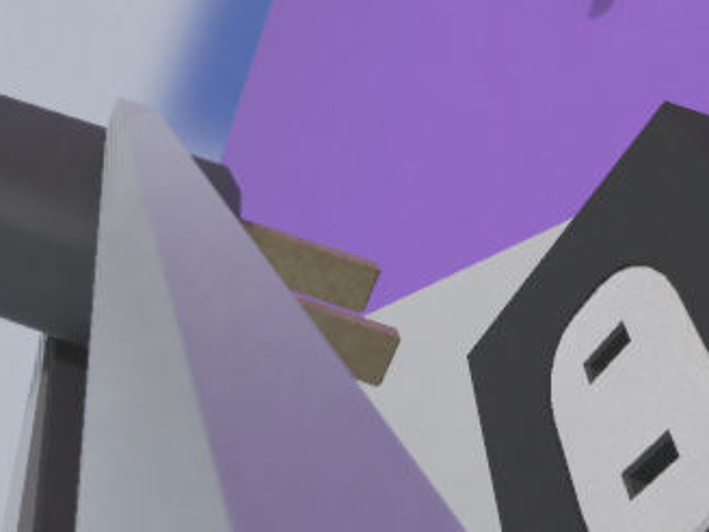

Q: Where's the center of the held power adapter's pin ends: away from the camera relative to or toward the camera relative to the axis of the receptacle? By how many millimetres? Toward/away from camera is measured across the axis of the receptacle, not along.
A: 8.0 mm away
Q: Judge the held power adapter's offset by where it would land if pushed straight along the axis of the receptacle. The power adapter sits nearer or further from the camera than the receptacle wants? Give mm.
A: Further, 8.0 mm.
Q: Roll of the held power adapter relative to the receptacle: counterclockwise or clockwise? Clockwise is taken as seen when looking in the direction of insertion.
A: Counterclockwise
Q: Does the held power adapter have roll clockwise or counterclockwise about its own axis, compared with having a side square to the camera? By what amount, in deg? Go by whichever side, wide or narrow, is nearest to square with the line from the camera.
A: 30° clockwise
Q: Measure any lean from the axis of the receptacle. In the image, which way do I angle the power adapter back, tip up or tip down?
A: Tip down
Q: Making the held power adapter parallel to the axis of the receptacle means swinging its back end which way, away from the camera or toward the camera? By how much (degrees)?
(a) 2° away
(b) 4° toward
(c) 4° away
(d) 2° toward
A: d
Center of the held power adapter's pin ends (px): (380, 321)
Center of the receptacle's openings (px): (626, 405)
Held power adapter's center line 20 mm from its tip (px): (204, 263)
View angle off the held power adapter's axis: 72°
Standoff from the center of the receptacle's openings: 21.7 mm
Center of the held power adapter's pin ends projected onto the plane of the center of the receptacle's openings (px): (577, 395)
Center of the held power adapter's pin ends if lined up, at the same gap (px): (409, 324)
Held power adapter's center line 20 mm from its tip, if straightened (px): (207, 257)
